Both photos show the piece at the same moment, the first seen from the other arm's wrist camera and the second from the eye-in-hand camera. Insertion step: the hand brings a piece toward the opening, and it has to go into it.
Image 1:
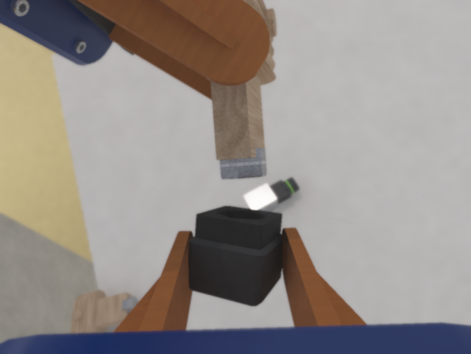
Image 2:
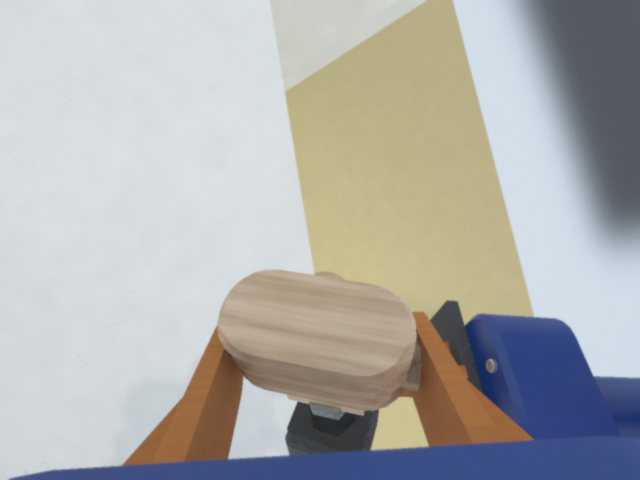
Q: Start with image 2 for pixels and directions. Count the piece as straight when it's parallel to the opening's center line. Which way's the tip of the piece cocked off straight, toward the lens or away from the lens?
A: Away
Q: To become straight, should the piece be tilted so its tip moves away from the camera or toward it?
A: It should be tilted so its tip moves toward the camera.
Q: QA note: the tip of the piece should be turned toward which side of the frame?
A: Left
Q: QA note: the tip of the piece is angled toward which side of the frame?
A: Right
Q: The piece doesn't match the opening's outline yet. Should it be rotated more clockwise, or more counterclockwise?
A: It should be rotated more clockwise.
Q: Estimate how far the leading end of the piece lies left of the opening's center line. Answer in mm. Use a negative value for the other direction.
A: 0.2
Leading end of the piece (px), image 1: (244, 177)
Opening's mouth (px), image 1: (241, 214)
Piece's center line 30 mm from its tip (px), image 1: (237, 86)
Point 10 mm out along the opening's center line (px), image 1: (244, 184)
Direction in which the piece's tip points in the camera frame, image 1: [0.07, 1.00, 0.03]
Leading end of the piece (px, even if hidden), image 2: (330, 395)
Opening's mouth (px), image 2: (332, 411)
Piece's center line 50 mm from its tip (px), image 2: (315, 329)
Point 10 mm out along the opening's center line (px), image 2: (331, 397)
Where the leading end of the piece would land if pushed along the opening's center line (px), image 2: (331, 411)
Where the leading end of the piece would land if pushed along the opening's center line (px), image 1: (241, 213)
